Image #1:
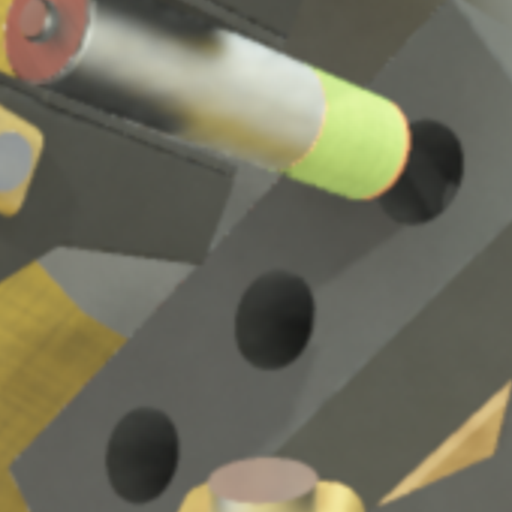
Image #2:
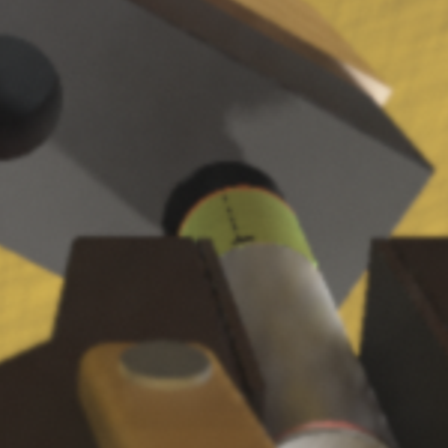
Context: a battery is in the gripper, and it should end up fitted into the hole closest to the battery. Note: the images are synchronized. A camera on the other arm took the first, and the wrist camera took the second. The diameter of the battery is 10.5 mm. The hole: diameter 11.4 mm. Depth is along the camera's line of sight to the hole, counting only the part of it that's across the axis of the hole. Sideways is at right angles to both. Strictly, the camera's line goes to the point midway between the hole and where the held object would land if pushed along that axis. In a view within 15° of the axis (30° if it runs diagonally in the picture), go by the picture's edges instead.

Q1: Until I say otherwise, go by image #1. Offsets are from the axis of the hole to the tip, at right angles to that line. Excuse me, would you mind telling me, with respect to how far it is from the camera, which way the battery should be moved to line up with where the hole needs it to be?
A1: Nearer the camera
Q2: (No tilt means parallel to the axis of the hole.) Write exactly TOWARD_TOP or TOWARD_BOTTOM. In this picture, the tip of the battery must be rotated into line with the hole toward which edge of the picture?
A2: TOWARD_BOTTOM
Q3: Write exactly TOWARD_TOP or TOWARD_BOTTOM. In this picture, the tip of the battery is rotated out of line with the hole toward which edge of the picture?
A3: TOWARD_TOP
